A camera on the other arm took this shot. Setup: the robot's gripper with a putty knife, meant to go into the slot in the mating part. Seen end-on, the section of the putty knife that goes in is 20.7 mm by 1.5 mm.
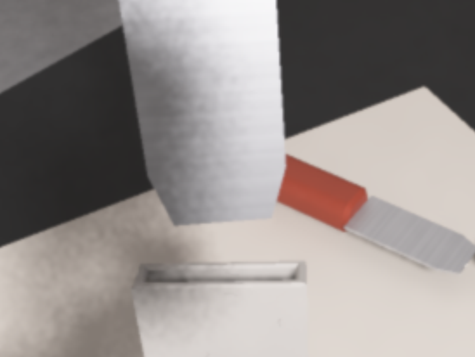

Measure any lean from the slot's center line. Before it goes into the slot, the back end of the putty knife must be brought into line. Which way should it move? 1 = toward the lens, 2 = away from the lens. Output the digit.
1

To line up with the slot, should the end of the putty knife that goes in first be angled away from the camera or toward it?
away

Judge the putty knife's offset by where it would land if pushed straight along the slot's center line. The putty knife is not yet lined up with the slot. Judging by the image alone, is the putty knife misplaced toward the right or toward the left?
Toward the right

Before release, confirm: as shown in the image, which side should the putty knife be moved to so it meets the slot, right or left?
Left

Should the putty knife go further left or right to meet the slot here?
left

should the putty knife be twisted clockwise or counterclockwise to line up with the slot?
clockwise

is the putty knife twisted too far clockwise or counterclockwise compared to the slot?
counterclockwise

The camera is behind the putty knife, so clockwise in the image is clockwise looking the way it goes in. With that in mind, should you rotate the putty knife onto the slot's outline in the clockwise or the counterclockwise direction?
Rotate it in the clockwise direction.

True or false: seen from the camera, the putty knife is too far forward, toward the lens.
False

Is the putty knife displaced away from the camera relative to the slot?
Yes
